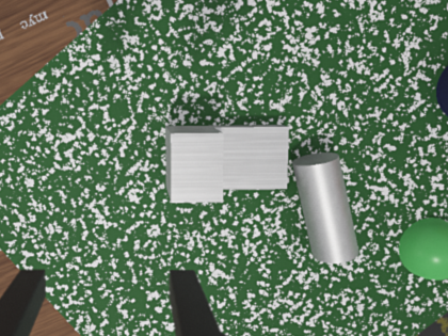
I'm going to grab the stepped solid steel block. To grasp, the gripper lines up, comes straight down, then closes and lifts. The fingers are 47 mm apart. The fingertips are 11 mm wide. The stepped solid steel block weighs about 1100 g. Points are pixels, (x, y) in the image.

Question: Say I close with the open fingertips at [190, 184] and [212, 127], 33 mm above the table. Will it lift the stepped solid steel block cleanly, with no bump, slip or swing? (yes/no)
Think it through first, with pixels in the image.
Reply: Way in: a finger hits the stepped solid steel block at [200, 193].
Answer: no
